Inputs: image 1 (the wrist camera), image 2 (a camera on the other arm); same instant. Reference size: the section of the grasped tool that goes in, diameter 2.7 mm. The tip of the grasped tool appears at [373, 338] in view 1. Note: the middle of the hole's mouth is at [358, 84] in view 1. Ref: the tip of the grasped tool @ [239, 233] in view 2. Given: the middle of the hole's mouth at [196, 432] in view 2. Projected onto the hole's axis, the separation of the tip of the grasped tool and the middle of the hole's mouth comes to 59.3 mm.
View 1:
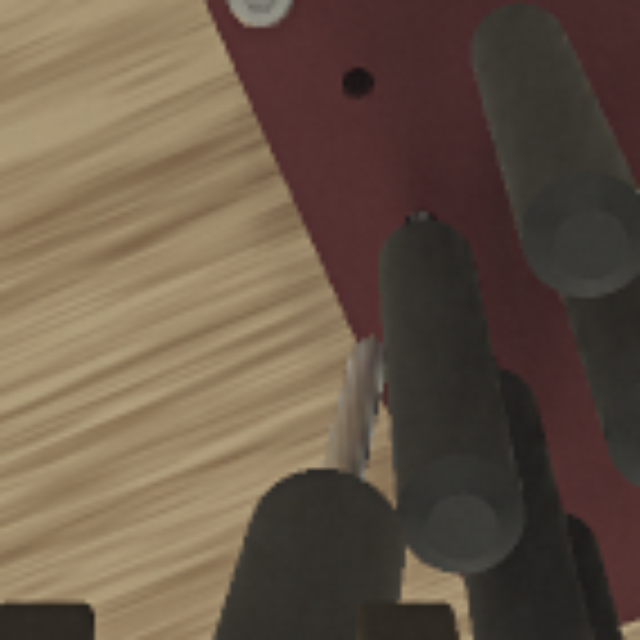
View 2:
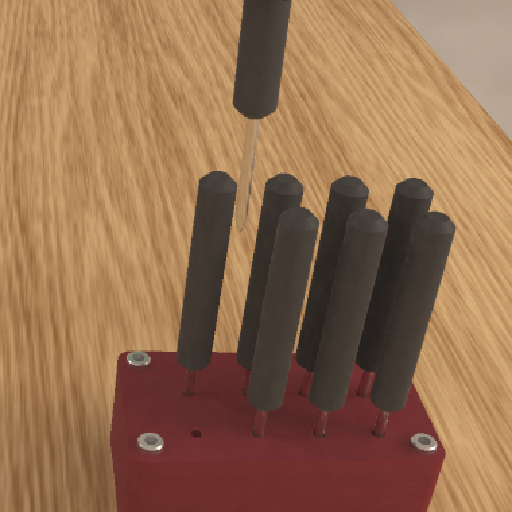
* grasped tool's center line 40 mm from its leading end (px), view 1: [311, 608]
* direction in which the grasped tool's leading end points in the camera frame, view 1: [0.15, -0.17, 0.97]
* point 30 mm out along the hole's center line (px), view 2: [211, 336]
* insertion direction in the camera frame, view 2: [-0.09, 0.83, 0.55]
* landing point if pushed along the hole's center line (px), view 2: [206, 435]
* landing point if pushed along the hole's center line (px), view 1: [359, 110]

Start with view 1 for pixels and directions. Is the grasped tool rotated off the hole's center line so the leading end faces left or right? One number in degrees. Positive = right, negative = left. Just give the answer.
6

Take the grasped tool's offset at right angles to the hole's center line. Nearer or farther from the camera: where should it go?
nearer

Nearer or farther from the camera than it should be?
farther
